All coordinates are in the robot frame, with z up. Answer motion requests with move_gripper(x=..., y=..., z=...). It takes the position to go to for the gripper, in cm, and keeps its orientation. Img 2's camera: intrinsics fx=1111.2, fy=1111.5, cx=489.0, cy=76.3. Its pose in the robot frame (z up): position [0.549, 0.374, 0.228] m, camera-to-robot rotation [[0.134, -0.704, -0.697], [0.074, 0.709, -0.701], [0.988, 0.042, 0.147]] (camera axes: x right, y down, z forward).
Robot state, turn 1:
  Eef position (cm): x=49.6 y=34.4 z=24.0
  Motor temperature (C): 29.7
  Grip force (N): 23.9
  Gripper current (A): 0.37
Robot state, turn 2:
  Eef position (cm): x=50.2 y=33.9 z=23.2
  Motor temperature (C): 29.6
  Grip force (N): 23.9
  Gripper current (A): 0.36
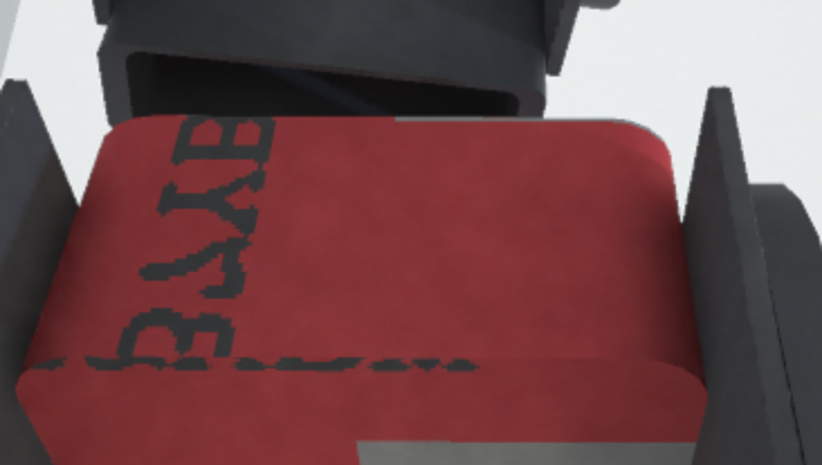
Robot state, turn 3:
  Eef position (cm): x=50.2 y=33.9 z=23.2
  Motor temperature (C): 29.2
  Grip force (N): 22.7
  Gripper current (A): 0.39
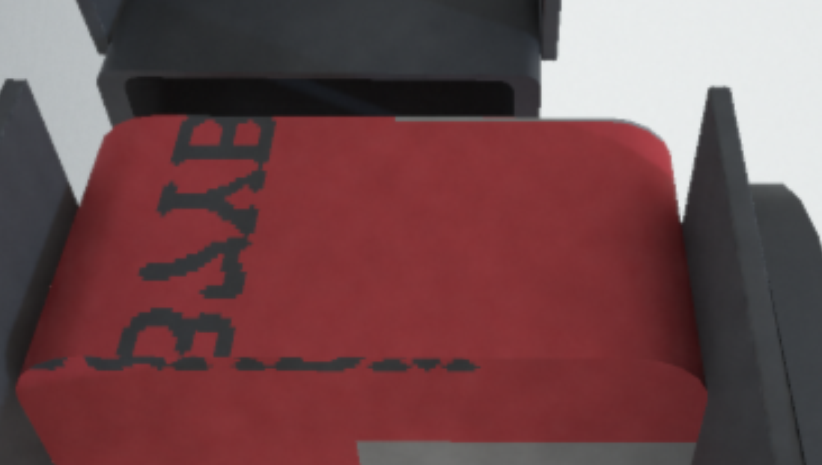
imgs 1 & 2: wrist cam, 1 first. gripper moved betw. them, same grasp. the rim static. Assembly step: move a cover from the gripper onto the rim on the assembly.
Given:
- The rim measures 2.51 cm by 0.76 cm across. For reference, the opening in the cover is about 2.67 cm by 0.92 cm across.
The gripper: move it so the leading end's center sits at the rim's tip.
move_gripper(x=50.2, y=33.3, z=22.8)
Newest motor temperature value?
29.2 C
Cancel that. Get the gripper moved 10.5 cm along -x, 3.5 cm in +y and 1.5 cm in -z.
move_gripper(x=39.7, y=37.4, z=21.7)
